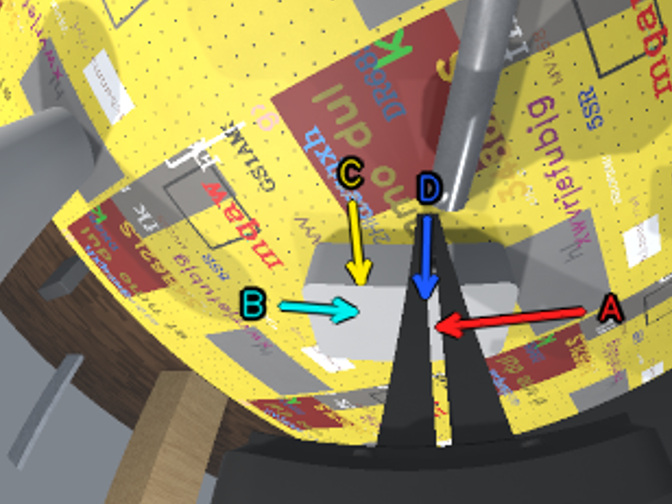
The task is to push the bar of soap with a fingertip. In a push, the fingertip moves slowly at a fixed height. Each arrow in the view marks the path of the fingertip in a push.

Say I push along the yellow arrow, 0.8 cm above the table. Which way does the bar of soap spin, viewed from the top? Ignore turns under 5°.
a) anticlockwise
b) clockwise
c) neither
a
